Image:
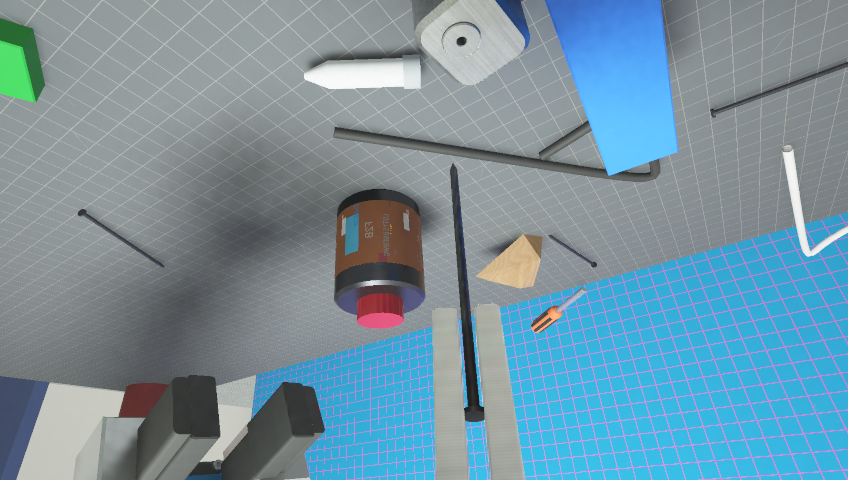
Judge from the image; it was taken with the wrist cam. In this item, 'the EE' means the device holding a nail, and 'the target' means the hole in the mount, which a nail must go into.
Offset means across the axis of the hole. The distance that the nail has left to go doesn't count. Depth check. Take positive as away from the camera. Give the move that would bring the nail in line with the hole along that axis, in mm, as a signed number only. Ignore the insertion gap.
-14.4
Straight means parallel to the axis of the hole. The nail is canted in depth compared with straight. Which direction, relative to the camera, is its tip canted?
Away from the camera
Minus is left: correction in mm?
8.3 mm
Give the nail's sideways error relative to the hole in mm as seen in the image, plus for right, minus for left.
-8.3 mm
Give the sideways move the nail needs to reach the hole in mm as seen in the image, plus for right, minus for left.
+8.3 mm
